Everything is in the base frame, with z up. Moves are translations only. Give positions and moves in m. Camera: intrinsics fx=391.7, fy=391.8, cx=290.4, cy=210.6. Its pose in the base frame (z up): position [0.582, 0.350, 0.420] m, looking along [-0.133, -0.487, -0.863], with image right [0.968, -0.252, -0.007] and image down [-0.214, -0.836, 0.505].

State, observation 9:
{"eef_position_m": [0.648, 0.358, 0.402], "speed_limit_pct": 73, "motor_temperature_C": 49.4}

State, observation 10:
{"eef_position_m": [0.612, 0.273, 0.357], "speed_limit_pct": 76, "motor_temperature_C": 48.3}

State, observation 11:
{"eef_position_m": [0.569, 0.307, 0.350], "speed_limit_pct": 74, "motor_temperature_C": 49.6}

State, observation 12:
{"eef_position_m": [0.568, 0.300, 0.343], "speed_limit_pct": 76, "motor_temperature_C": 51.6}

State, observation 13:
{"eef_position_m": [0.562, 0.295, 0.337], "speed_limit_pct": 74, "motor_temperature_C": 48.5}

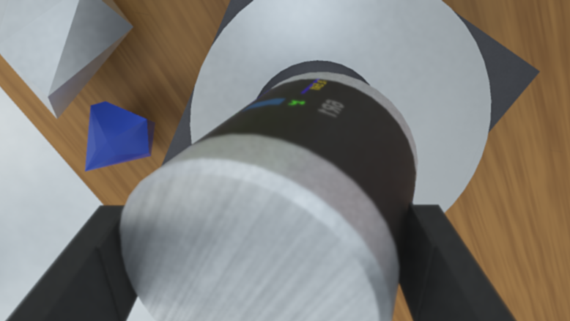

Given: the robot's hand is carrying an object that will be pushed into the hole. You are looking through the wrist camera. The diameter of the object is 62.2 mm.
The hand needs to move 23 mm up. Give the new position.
[0.562, 0.295, 0.360]
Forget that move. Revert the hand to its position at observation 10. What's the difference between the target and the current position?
[0.050, -0.022, 0.020]
